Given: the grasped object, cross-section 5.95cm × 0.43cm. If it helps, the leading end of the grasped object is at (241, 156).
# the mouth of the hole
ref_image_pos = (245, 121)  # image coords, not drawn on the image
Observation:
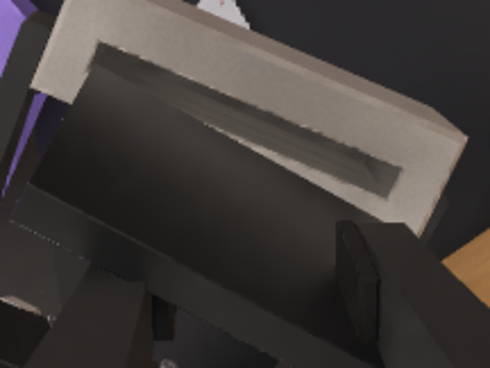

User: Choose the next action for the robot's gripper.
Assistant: Roll the grasped object 7° counterclockwise, as seen from its tail end. Shift the grasped object 2 mm right and 3 mm towards the camera. Then push it straight in.
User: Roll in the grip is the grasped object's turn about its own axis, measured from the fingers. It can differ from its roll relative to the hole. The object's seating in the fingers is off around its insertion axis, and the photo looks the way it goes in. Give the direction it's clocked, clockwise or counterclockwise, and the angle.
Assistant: clockwise, 30°
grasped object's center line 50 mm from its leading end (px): (277, 314)
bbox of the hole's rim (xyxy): [85, 41, 402, 200]
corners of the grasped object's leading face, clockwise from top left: (94, 62), (393, 226), (380, 246), (82, 84)
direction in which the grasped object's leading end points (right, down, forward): [-0.02, -0.17, 0.99]
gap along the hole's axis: 12 mm
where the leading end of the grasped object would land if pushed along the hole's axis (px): (238, 137)
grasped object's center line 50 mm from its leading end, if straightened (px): (259, 302)
